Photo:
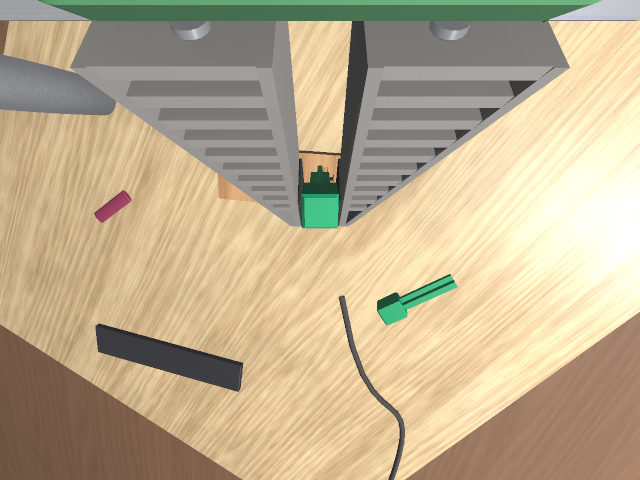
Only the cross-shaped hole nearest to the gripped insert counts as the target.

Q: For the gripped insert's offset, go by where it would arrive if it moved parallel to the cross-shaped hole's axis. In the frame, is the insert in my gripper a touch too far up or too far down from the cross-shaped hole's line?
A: up
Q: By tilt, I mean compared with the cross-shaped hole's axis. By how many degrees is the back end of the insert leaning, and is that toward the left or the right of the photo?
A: 9°, toward the right.
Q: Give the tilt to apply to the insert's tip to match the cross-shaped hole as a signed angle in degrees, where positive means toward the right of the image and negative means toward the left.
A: +9°
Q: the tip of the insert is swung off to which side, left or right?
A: left
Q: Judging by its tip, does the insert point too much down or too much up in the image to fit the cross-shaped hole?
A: up
